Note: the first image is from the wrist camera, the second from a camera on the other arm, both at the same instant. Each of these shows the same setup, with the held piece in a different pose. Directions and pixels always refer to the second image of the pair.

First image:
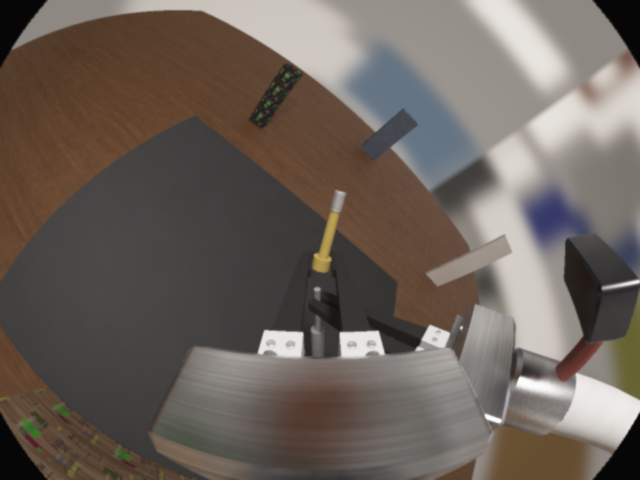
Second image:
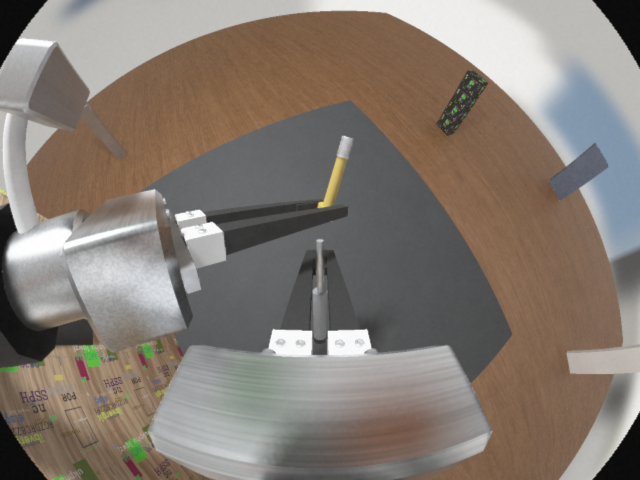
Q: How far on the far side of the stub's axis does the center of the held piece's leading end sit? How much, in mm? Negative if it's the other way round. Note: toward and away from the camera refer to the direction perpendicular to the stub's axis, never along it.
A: 0.0
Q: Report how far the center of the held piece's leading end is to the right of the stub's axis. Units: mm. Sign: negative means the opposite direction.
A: 3.3
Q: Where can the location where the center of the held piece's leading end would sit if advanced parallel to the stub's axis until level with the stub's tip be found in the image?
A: (324, 240)

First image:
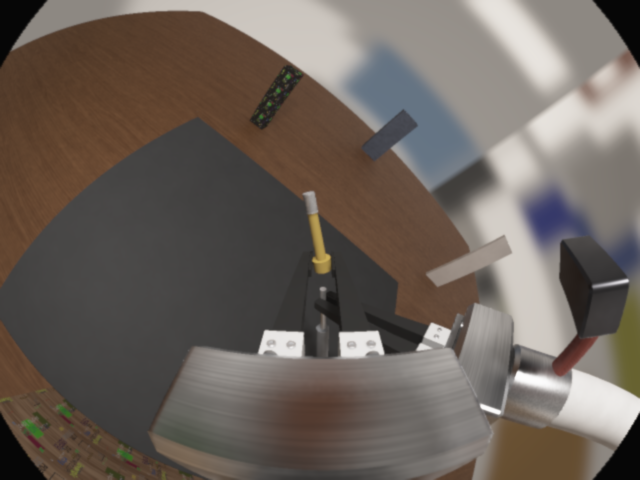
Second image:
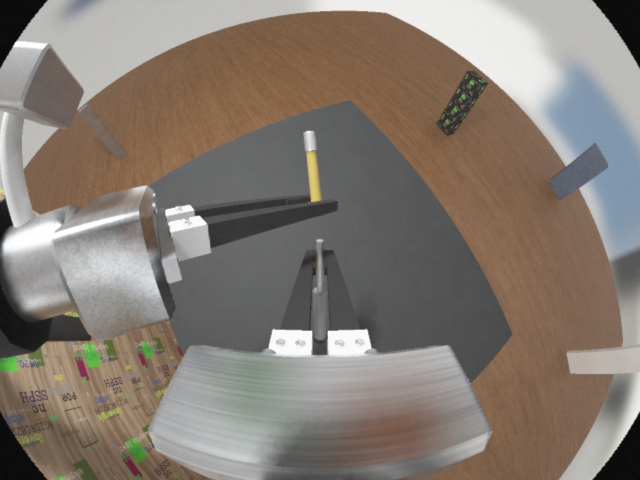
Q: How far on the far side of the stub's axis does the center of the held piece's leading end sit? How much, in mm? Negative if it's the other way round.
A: -1.3
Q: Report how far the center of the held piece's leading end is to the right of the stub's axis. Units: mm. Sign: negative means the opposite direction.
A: -1.5
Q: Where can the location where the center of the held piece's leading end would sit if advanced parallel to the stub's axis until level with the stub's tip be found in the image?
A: (318, 241)

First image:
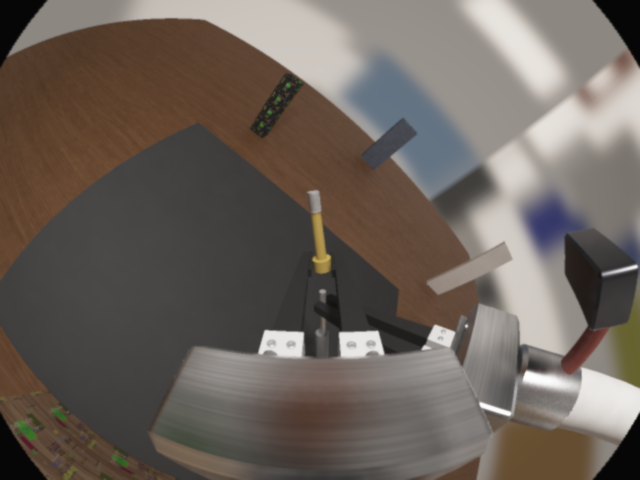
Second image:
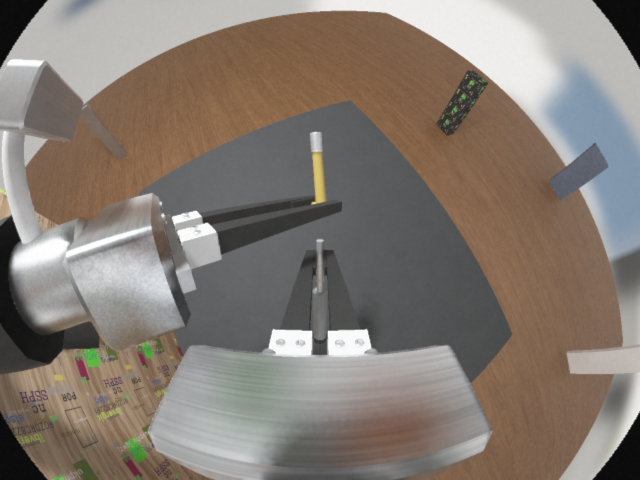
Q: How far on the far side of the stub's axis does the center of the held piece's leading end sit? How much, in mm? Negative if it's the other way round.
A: 1.5
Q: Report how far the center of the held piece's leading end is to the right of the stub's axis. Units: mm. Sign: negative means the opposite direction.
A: 1.6
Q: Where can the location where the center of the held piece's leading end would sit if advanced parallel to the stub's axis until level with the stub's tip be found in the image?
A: (322, 239)

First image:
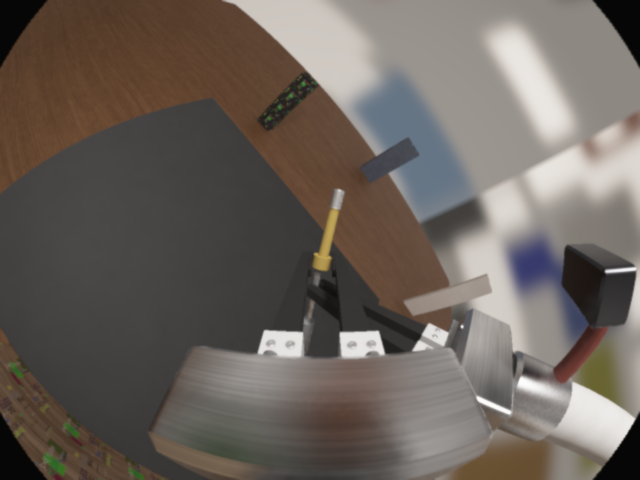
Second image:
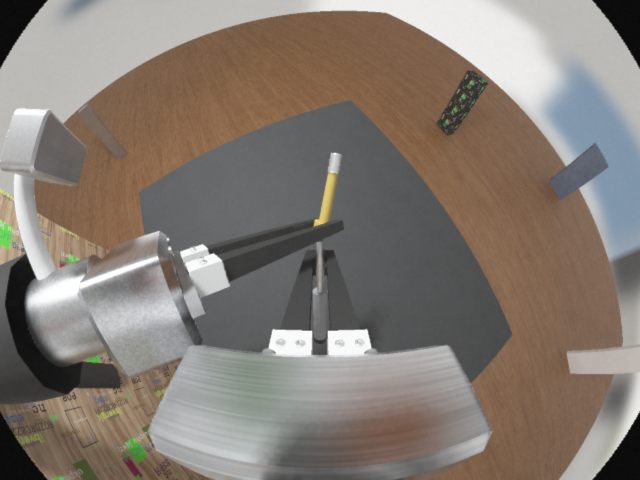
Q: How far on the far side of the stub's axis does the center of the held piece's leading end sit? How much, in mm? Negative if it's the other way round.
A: -0.5
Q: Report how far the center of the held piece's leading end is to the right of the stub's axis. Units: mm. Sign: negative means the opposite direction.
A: 1.3
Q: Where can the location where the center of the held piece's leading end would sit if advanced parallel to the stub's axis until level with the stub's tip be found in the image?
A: (321, 240)
